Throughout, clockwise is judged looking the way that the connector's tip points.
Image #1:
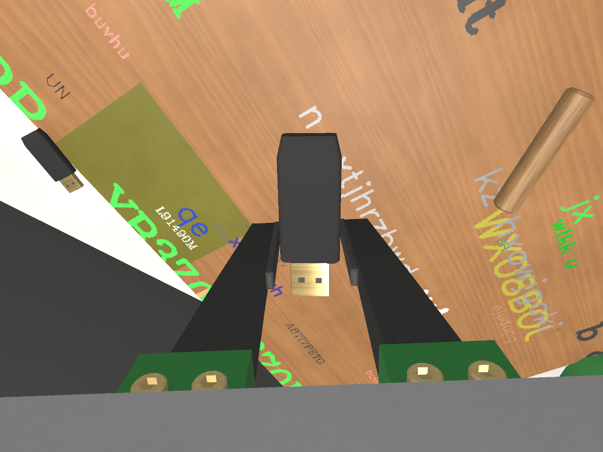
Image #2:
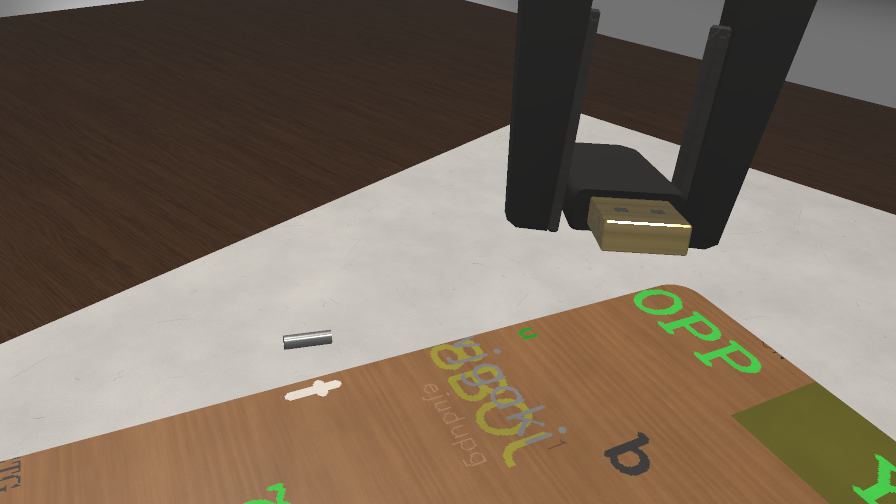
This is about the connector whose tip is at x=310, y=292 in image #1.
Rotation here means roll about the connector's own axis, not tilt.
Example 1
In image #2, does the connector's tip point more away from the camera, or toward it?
toward

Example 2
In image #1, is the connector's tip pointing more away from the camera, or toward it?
away

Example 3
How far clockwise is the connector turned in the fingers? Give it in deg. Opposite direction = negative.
4

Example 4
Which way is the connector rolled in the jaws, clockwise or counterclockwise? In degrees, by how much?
clockwise, 4 degrees
